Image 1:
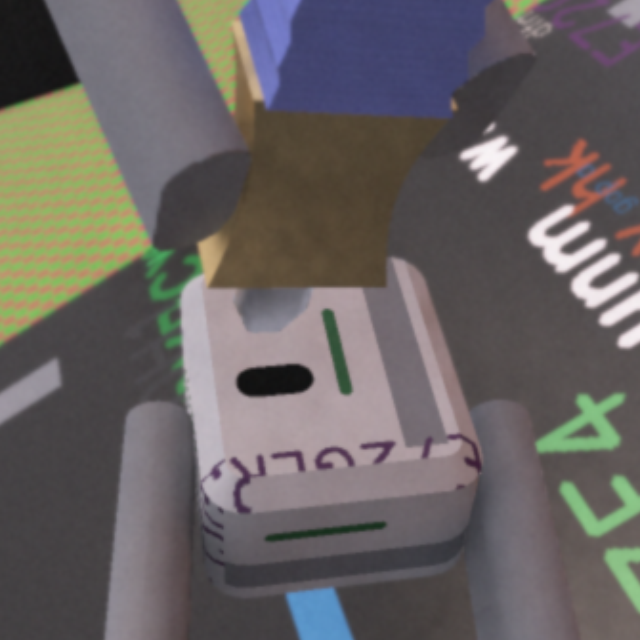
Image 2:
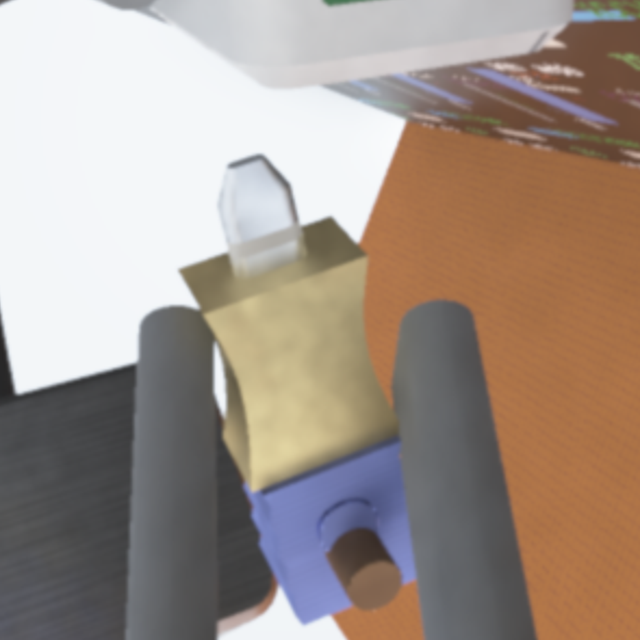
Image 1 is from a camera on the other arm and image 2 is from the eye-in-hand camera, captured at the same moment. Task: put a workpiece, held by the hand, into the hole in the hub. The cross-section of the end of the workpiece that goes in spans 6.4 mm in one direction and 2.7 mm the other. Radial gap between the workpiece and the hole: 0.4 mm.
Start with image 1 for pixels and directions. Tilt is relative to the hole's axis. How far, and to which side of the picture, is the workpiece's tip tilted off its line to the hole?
10.7° to the left
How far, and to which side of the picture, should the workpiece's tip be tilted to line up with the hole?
10.7° to the right
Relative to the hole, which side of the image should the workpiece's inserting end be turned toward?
Right
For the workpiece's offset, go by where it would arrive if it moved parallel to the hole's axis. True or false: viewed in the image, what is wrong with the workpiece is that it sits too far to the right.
False
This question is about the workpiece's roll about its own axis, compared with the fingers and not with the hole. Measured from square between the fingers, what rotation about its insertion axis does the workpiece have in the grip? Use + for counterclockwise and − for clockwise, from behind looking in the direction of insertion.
-15.3°
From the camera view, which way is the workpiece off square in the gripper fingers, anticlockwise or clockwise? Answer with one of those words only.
clockwise
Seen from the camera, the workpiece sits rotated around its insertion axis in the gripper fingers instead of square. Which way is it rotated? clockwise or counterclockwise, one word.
clockwise
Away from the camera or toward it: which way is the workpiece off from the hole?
toward
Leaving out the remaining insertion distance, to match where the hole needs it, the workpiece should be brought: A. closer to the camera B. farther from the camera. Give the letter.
B
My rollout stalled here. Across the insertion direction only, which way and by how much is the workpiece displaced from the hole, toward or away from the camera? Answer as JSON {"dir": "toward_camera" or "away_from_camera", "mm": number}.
{"dir": "toward_camera", "mm": 3.2}
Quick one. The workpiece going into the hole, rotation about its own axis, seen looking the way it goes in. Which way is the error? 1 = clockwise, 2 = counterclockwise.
2
